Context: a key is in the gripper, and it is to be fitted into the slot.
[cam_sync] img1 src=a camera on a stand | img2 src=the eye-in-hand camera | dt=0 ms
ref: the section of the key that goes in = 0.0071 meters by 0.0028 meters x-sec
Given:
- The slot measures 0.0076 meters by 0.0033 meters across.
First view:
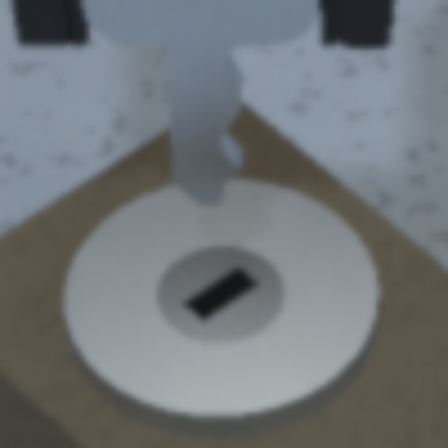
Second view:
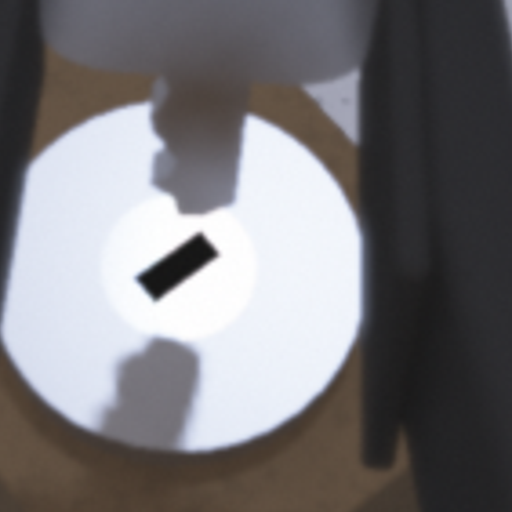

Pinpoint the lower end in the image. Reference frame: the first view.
(210, 194)
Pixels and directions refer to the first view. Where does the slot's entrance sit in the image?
(221, 294)
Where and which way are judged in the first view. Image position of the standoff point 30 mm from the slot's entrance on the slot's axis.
(211, 88)
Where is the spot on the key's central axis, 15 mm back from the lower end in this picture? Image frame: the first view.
(206, 89)
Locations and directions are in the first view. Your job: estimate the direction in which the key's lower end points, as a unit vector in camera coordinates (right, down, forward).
[0.04, 0.63, 0.78]
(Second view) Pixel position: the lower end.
(190, 201)
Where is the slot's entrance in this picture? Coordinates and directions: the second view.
(178, 266)
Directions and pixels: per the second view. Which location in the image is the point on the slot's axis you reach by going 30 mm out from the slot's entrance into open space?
(191, 93)
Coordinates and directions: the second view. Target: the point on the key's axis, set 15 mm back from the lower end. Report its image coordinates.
(198, 109)
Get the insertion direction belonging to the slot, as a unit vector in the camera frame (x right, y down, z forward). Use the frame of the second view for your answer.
[-0.05, 0.59, 0.81]
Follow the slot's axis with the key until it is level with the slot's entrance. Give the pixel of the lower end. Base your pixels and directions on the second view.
(184, 275)
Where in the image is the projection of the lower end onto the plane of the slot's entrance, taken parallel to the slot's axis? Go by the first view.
(215, 288)
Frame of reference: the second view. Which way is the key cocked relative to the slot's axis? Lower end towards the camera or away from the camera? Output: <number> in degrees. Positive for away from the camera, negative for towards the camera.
0
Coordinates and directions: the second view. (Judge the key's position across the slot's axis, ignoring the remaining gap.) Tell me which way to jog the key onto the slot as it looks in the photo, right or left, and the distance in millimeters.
Left, 1 millimeter
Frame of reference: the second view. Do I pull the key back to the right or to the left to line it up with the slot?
left
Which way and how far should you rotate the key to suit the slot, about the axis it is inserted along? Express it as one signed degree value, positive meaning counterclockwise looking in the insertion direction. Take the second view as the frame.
+42°
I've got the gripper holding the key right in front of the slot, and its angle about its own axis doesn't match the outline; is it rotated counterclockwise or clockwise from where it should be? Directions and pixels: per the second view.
It's rotated 42° clockwise from where it should be.
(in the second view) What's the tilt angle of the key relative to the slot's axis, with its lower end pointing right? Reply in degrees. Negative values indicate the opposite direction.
0
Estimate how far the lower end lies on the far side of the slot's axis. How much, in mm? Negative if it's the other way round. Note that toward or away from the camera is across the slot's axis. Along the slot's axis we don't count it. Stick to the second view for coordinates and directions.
-1
